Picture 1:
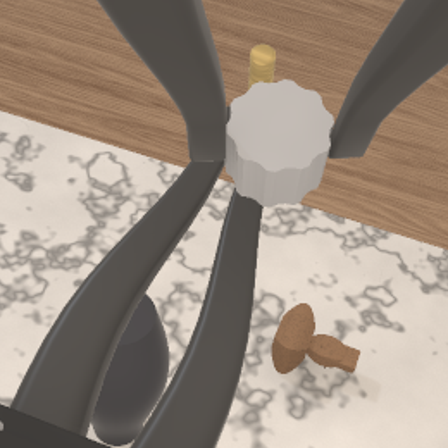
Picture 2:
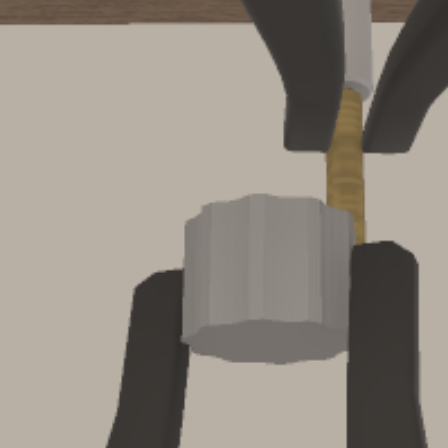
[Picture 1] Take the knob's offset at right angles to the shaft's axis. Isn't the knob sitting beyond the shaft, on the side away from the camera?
No
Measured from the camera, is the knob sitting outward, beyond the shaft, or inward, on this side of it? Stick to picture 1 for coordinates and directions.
Inward
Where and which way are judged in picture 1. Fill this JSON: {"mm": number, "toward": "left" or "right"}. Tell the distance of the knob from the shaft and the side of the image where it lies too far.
{"mm": 5.0, "toward": "right"}
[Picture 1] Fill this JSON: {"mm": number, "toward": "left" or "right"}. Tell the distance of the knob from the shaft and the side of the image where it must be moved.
{"mm": 5.0, "toward": "left"}
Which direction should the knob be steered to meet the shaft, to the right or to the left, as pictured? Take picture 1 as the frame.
It should be steered to the left.
